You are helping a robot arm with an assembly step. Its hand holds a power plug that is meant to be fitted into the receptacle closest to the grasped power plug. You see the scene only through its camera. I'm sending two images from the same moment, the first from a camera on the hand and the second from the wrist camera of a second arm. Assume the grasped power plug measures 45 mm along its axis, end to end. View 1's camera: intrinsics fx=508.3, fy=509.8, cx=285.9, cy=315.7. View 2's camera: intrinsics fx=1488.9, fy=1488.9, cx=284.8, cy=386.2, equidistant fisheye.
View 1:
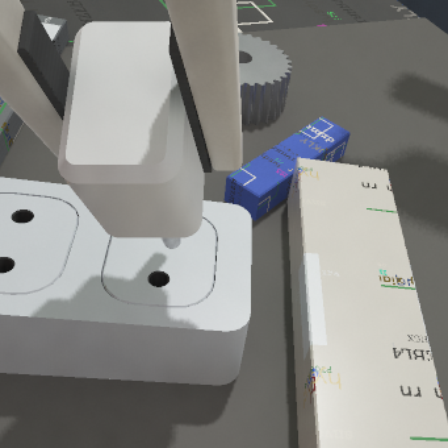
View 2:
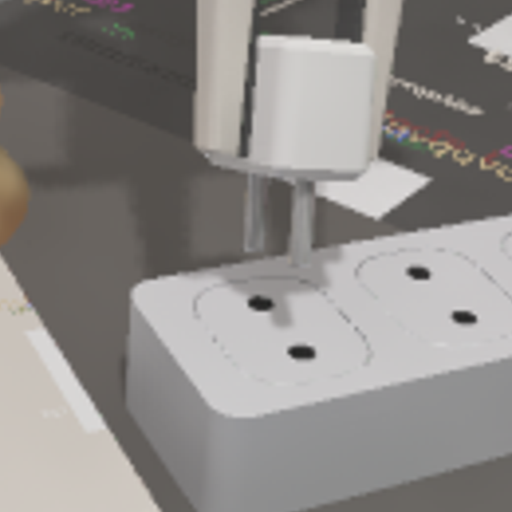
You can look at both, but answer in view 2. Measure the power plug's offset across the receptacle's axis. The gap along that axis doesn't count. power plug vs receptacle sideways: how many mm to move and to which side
3.0 mm, right
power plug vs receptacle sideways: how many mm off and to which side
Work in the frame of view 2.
3.0 mm, left
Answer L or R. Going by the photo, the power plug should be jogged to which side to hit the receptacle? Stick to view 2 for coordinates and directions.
R
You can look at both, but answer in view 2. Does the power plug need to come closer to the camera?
No.
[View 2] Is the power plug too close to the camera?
Yes.
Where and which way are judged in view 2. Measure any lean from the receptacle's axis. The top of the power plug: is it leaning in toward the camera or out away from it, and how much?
Out away from the camera, 24 degrees
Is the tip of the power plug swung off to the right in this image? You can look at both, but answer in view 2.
Yes.
